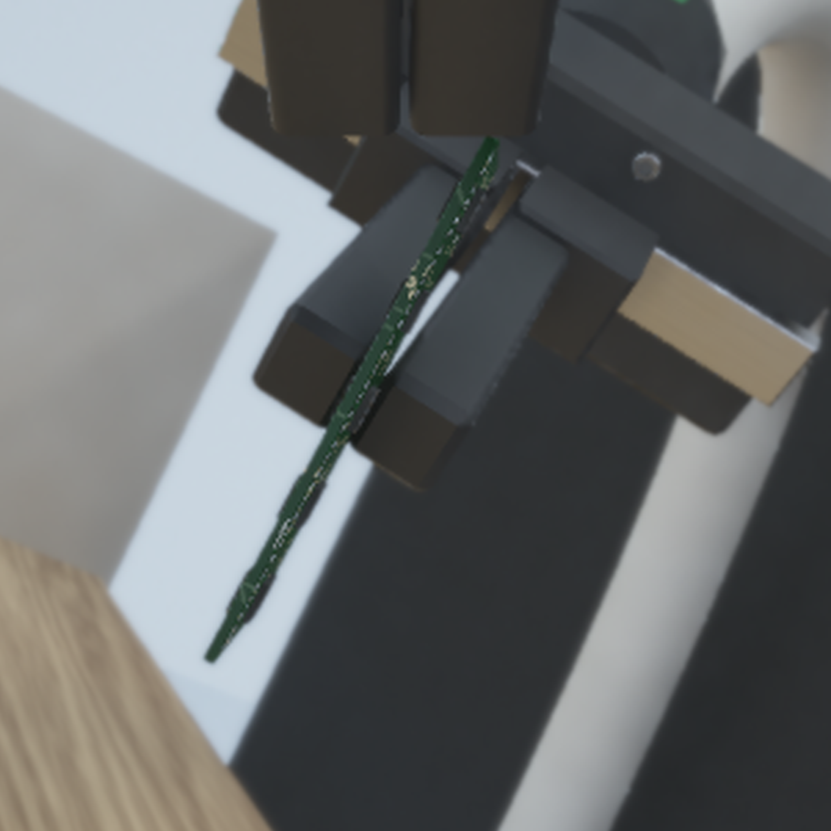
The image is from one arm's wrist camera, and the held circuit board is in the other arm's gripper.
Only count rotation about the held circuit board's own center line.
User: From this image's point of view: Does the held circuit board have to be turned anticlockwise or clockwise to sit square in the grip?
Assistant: clockwise

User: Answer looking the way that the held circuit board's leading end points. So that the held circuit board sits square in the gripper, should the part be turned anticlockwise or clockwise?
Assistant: anticlockwise

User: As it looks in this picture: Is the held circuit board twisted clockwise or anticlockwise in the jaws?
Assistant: anticlockwise
